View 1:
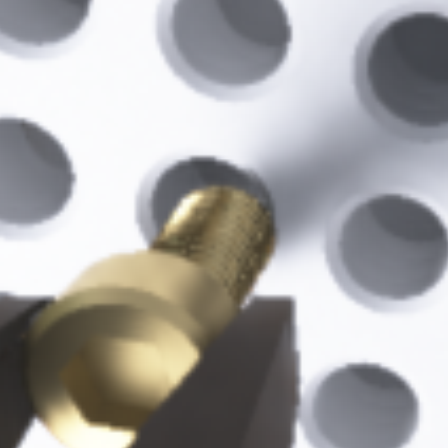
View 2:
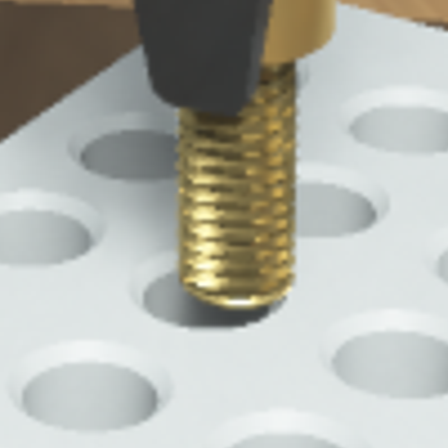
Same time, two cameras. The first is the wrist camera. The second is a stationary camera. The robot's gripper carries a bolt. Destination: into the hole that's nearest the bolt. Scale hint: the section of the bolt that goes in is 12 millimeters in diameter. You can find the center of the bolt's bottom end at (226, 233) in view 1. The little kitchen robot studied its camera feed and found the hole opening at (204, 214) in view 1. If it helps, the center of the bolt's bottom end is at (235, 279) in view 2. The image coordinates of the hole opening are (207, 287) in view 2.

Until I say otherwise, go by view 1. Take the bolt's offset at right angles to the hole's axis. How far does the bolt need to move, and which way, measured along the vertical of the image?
2 mm toward the top
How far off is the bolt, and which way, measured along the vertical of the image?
2 mm toward the bottom
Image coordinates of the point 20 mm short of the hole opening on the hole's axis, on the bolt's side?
(152, 282)
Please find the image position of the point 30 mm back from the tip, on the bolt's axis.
(148, 344)
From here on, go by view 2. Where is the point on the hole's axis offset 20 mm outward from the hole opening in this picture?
(208, 112)
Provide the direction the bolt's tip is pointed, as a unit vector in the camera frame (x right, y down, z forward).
[0.05, 0.92, 0.39]
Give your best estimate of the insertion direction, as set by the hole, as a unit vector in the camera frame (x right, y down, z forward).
[0.05, 0.92, 0.39]
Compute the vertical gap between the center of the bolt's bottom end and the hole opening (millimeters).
0 mm
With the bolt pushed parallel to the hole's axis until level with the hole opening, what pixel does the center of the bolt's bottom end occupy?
(235, 281)
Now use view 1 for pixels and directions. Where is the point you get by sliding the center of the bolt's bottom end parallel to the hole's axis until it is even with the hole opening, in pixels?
(227, 232)
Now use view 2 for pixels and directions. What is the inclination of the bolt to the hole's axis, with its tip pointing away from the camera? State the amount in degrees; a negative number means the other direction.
0
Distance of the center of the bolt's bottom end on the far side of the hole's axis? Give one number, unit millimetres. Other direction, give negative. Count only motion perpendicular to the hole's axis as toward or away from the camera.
+2
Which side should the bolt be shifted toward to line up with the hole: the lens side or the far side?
the lens side
